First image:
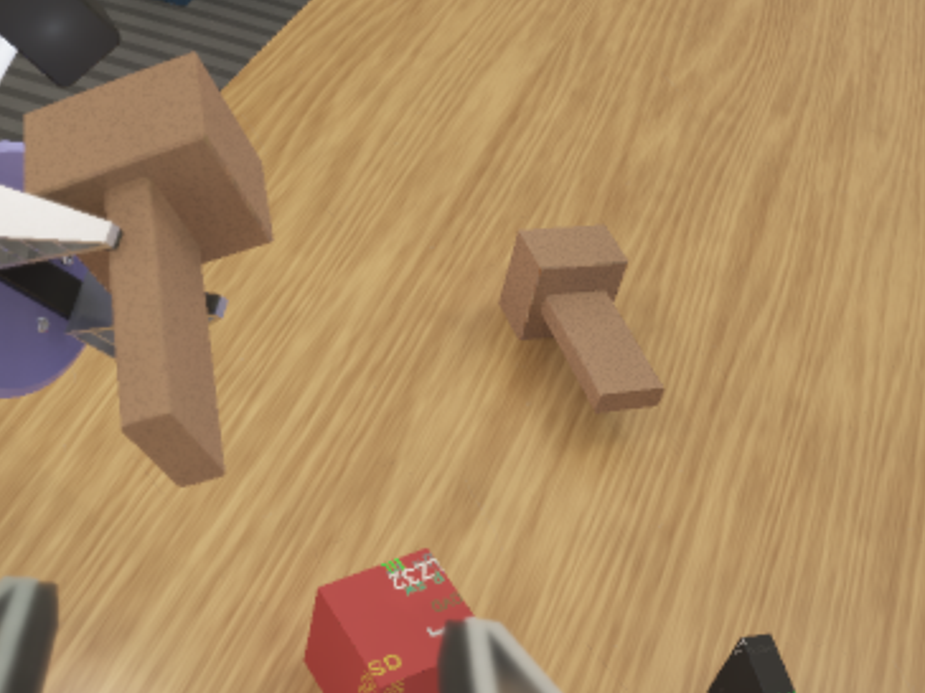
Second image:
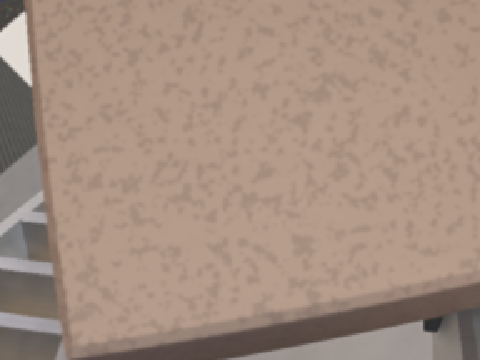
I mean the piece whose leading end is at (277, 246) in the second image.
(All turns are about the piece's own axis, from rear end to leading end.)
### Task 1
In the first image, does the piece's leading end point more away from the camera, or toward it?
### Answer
toward
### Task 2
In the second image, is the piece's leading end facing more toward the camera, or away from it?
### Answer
away
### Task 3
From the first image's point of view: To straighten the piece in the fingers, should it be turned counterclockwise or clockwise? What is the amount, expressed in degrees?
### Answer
counterclockwise, 16°
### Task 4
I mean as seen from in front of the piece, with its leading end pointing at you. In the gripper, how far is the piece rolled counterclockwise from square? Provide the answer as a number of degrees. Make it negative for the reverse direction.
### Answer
-16
